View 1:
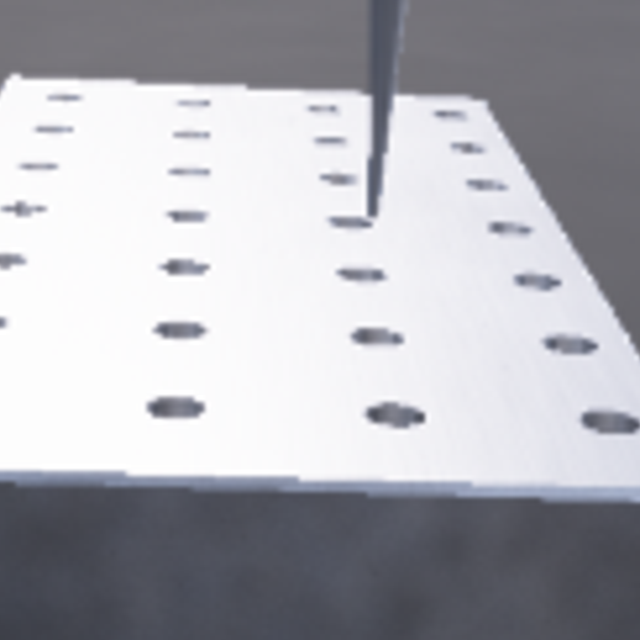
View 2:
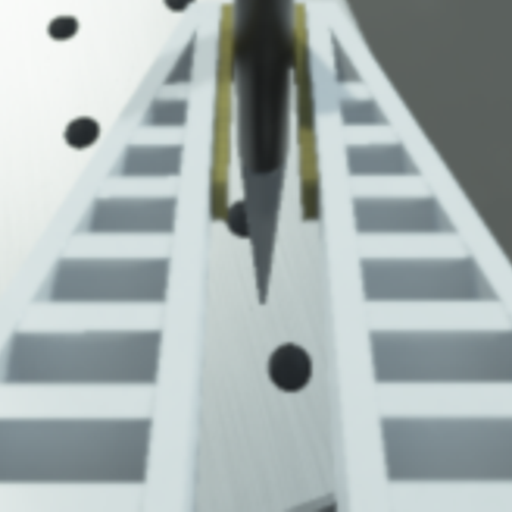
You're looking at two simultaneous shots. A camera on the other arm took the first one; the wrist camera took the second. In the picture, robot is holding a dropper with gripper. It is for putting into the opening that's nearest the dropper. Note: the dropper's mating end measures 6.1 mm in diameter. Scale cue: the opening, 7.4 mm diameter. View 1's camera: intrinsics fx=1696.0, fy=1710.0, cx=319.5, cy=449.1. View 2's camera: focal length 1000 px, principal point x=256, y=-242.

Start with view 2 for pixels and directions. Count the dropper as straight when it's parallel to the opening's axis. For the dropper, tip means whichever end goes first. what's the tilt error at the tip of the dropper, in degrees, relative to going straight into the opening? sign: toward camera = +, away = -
-2°
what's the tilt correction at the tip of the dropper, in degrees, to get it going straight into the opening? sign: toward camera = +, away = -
+2°
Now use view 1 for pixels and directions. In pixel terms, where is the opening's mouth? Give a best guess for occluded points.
x=394, y=415
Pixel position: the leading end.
x=373, y=216
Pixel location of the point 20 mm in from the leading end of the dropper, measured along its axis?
x=385, y=36
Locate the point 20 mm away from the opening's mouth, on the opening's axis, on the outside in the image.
x=408, y=249
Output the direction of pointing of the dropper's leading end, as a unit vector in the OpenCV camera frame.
[-0.05, 0.89, 0.45]
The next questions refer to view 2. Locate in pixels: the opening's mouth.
x=289, y=367
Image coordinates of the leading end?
x=262, y=301
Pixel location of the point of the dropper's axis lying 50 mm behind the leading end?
x=263, y=122
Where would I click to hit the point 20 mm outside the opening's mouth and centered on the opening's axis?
x=291, y=311
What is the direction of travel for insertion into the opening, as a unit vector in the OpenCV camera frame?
[0.01, 0.79, 0.62]
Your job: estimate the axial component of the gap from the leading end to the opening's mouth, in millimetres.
23.2 mm
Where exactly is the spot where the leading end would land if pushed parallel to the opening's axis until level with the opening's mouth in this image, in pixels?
x=263, y=366
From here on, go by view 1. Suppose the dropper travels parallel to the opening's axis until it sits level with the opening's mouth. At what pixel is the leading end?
x=359, y=409
